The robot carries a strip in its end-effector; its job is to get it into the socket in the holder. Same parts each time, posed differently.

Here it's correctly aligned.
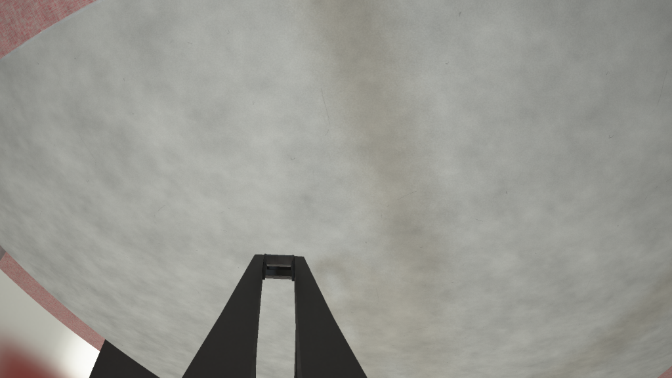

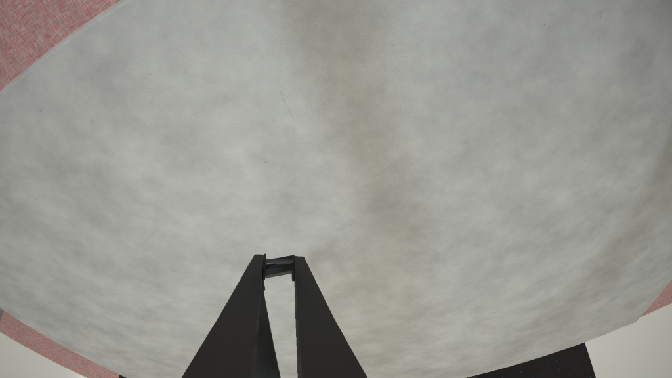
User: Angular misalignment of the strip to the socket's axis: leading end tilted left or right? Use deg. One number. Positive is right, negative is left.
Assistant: -1

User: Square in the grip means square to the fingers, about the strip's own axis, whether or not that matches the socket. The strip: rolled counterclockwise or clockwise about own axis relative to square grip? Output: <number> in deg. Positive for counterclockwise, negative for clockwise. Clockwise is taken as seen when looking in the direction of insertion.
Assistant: 1

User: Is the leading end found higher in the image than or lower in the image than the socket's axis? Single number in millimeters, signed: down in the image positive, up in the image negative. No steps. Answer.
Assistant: 1.7

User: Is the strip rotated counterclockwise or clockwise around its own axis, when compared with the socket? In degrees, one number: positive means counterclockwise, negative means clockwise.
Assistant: -12

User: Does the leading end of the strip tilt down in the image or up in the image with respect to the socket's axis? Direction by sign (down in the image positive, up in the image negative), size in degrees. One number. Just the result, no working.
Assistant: -4

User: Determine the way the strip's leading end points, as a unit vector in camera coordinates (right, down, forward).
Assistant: [-0.16, 0.23, 0.96]

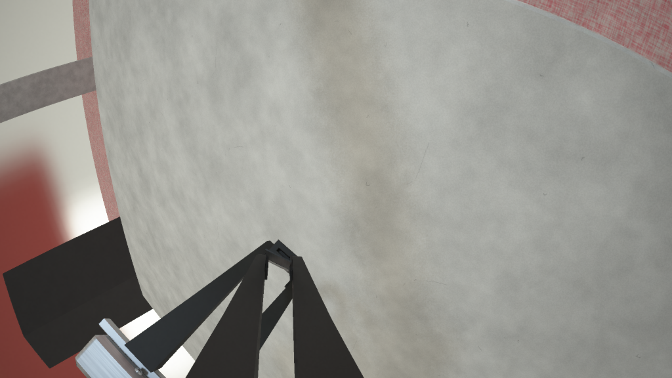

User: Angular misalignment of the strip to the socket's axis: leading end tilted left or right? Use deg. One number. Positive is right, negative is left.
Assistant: 0

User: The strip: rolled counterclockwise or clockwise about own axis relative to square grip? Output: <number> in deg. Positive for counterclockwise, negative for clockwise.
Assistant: -24

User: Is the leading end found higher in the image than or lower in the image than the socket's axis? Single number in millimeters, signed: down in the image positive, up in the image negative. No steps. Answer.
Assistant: 6.4

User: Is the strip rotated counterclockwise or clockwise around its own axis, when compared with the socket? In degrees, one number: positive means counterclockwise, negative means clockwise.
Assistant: 15

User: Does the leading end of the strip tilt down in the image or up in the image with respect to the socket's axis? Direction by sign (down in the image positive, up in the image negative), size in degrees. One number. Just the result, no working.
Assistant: 1

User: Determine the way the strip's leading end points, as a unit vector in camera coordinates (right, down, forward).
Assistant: [-0.14, 0.31, 0.94]

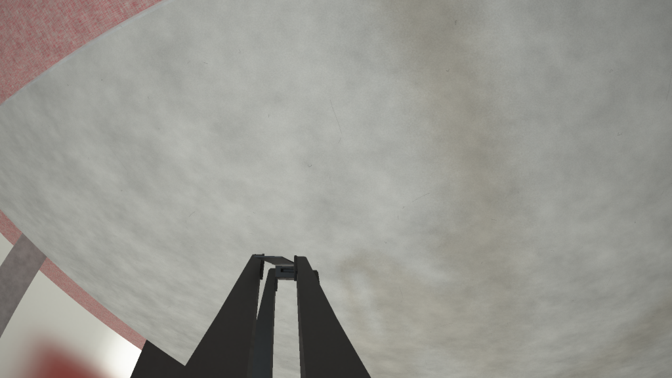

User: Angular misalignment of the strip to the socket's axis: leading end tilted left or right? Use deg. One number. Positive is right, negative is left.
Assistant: 8

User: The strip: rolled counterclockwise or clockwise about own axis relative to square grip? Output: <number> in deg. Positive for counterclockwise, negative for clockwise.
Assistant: 0

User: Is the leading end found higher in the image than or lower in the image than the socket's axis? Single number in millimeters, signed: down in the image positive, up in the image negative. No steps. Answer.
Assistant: -0.2

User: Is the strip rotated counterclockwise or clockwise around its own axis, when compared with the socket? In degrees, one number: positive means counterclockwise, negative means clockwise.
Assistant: 0

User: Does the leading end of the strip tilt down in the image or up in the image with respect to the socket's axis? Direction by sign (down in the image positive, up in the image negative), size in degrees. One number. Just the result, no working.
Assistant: -1

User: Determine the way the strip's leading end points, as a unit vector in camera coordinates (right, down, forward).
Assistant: [0.10, 0.28, 0.95]

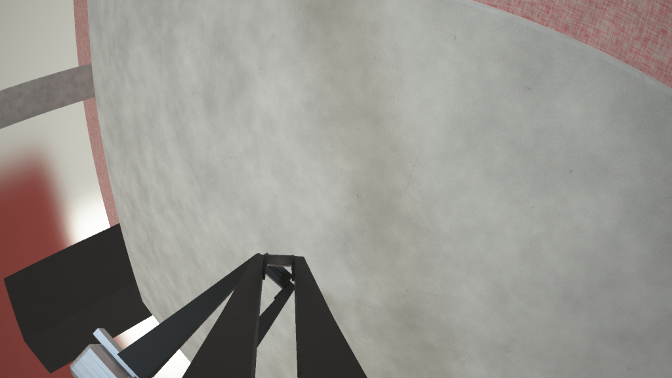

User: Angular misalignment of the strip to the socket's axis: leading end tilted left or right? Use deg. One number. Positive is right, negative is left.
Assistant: 0

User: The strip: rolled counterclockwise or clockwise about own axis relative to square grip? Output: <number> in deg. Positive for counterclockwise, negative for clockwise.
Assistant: 0

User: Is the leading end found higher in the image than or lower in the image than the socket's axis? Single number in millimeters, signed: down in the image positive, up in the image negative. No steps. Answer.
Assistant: -0.3

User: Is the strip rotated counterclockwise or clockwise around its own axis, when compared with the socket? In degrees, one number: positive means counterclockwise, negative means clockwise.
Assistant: 39

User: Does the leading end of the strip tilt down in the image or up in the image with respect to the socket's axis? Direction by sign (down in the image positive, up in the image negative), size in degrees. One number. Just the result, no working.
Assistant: 0

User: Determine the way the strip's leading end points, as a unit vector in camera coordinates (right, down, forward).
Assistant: [-0.14, 0.31, 0.94]

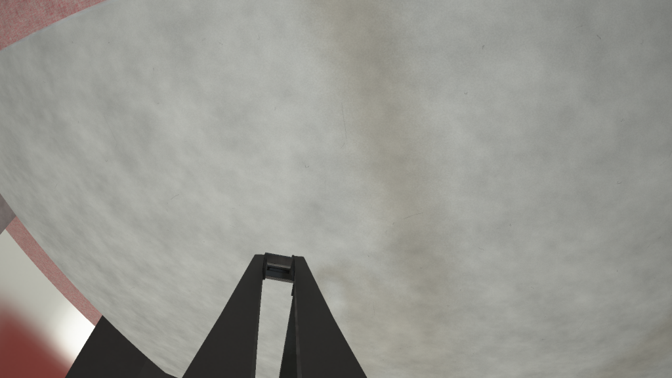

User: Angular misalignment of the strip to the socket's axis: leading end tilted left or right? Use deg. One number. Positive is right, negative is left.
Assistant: 0

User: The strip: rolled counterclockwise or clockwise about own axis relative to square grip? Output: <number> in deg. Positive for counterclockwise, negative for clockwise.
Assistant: -8

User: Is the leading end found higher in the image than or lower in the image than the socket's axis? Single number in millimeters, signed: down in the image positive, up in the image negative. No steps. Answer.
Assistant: -0.4

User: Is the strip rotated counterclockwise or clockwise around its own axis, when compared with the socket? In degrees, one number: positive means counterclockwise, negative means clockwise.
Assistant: 0

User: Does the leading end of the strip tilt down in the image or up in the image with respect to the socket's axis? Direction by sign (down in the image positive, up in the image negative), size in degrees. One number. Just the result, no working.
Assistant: 0

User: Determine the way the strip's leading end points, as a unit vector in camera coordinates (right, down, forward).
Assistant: [-0.14, 0.31, 0.94]

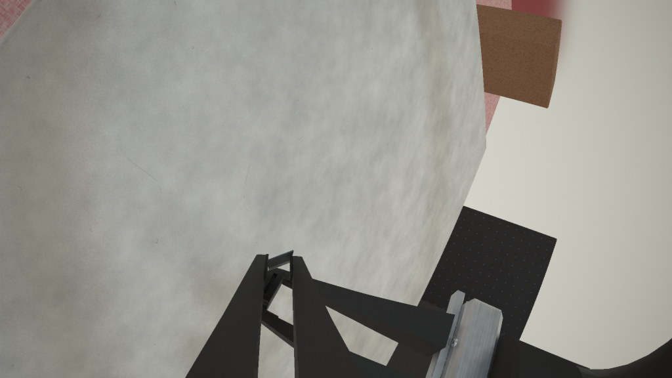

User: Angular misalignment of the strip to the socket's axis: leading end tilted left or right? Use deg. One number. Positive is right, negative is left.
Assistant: 2

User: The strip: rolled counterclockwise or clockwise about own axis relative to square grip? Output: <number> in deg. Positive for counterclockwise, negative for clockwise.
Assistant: 24

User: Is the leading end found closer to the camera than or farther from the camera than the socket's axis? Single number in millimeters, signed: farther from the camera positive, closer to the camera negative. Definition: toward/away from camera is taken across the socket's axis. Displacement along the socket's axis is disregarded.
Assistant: 8.6

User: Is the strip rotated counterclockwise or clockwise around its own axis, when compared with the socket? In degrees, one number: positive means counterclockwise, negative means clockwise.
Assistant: -40

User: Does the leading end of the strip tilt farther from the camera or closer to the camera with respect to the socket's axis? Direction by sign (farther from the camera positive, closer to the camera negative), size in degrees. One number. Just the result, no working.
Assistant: 19

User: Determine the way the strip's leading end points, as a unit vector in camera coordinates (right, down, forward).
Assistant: [-0.14, 0.31, 0.94]

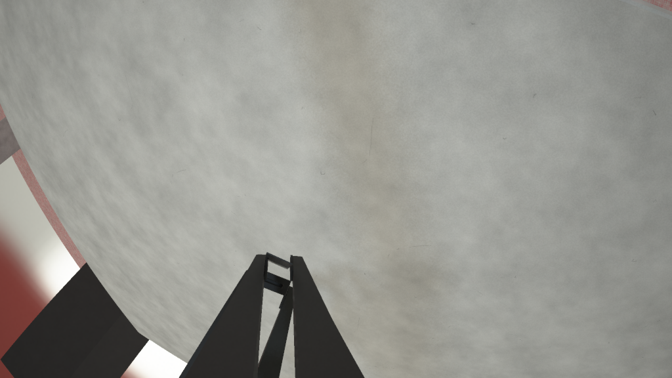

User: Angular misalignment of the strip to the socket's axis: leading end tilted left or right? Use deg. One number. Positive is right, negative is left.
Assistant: 1

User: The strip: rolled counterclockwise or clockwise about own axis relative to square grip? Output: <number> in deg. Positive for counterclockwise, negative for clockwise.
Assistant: -22

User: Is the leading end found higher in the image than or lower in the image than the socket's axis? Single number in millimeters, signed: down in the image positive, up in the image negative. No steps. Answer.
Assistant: -9.4

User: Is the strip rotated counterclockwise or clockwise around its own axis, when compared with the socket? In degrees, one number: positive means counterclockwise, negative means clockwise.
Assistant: -2

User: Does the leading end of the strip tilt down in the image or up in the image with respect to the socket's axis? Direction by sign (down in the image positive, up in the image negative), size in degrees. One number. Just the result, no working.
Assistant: 0

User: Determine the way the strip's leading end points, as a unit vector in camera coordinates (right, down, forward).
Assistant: [-0.17, 0.25, 0.95]
